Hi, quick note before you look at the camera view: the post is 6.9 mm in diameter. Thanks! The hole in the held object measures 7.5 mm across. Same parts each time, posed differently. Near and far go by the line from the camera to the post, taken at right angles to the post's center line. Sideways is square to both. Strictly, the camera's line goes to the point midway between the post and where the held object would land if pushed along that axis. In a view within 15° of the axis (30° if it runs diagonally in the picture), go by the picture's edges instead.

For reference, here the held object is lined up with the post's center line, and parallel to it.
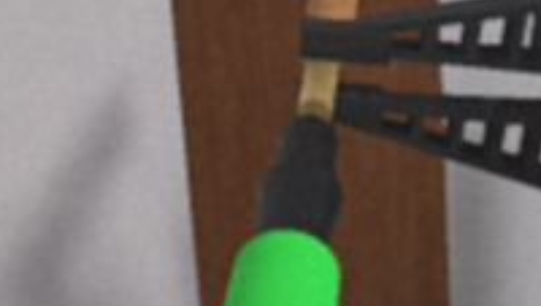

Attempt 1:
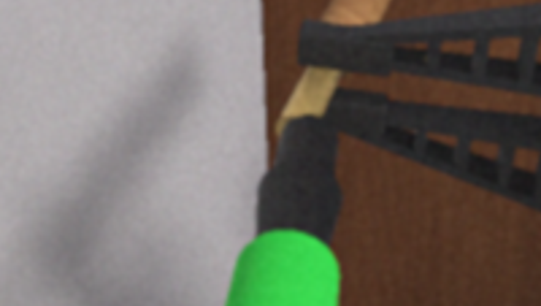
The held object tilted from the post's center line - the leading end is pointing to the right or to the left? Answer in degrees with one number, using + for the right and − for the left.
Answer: -7

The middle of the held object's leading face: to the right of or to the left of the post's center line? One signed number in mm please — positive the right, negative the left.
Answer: 3.5
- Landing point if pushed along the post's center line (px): (311, 136)
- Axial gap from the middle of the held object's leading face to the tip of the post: 1.2 mm

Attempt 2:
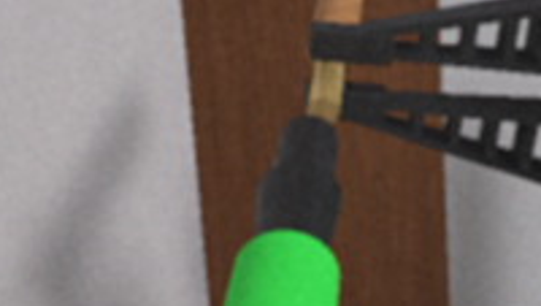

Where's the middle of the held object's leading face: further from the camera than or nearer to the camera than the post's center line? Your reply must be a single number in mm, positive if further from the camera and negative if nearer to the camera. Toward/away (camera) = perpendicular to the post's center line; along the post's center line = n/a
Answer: -6.5

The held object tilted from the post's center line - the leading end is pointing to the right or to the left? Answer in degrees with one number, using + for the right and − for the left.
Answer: 0

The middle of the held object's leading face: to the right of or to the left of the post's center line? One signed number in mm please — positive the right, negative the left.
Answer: -1.7
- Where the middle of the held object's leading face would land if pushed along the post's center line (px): (319, 83)
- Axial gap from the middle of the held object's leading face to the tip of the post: 27.2 mm

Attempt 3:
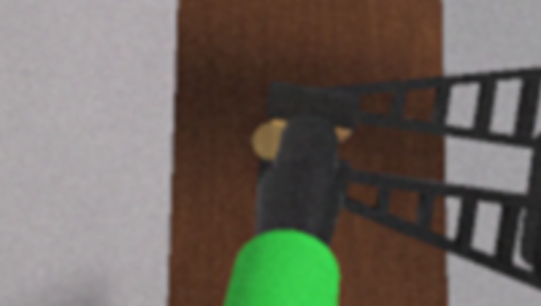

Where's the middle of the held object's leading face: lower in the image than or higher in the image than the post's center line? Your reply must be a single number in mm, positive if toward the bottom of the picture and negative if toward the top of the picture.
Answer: -0.4

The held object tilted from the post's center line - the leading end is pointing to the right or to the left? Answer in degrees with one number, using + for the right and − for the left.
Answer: -2

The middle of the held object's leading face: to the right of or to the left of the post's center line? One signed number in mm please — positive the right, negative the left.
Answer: 7.9
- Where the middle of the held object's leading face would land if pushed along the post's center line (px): (311, 139)

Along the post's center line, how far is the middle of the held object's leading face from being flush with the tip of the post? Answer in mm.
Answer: Can't tell exactly when looking along the axis: probably 0 to 10 mm. A side view would settle it.

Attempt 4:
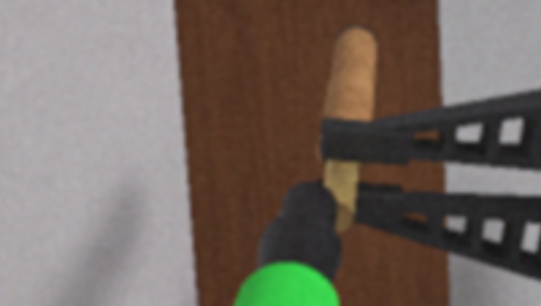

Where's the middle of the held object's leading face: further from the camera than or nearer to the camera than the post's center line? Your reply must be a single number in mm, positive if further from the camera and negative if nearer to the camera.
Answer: -1.5

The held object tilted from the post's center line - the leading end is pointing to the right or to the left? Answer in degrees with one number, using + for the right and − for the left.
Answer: 1

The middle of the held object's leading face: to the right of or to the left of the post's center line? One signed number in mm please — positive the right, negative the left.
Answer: -5.3
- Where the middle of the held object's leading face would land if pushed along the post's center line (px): (310, 205)
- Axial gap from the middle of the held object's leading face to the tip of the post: 0.6 mm

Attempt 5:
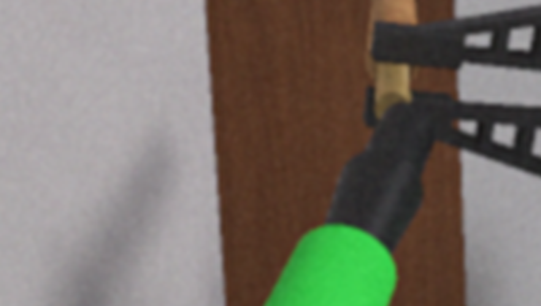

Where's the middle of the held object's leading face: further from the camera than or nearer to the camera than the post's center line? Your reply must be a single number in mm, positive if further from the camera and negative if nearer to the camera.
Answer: 0.3

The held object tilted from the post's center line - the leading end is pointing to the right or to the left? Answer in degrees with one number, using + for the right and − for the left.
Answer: 13

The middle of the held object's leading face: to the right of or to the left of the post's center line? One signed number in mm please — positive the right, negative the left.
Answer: 3.2
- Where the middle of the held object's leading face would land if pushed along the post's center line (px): (408, 110)
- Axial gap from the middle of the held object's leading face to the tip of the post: 10.3 mm

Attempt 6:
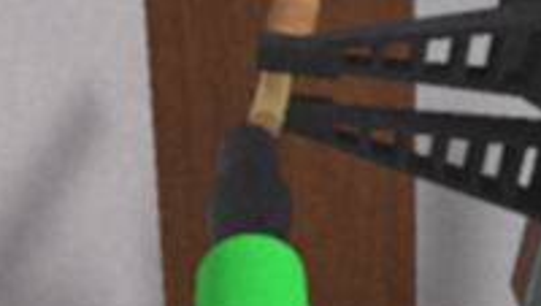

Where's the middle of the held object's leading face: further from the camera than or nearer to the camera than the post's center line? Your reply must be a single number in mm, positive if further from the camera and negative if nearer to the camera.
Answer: -5.6

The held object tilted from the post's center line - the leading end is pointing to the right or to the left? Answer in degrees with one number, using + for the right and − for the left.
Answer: -7

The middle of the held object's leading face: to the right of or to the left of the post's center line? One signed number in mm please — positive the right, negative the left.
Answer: -1.7
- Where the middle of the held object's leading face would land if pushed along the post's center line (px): (262, 100)
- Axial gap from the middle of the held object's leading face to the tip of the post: 22.6 mm

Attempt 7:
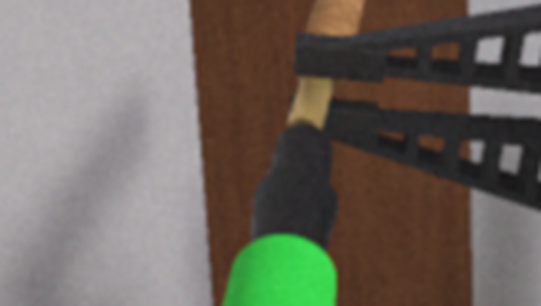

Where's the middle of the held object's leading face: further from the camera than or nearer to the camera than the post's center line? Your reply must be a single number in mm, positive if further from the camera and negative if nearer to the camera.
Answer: -0.6

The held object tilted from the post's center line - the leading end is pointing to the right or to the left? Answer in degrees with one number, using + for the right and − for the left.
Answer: -3

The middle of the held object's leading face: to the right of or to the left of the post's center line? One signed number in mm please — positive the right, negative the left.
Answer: 1.2
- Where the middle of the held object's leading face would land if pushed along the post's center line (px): (309, 132)
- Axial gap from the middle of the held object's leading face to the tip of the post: 7.4 mm
